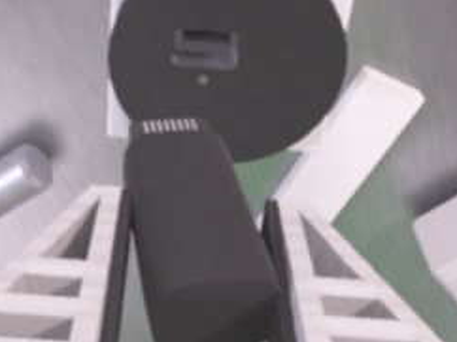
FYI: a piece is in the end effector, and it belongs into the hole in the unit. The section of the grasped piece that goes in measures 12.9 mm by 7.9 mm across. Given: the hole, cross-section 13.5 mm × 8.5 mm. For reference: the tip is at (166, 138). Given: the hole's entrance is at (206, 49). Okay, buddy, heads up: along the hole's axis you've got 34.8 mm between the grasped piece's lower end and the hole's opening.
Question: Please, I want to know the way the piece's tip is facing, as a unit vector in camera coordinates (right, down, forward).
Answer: [-0.16, -0.52, 0.84]
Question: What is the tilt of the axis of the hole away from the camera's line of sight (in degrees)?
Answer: 25°
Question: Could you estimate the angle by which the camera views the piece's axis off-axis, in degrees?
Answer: 37°
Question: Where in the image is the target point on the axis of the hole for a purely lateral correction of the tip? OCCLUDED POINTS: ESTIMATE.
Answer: (207, 139)
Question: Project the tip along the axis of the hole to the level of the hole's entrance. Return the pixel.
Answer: (174, 49)
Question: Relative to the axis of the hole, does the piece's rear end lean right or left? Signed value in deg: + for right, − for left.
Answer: +12
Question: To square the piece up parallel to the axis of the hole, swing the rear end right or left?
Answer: Left
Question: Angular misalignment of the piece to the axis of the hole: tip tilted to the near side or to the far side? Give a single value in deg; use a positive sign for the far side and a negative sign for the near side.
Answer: -3
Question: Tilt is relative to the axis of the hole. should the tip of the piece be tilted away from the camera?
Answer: yes
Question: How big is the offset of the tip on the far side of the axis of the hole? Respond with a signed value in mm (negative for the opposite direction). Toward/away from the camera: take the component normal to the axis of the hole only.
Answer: 0
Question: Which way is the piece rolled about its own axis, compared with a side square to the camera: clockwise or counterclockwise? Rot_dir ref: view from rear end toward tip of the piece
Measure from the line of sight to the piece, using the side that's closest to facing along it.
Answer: Clockwise
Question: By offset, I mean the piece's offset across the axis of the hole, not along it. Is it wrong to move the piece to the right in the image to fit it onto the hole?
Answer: No
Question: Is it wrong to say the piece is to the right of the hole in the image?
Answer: Yes
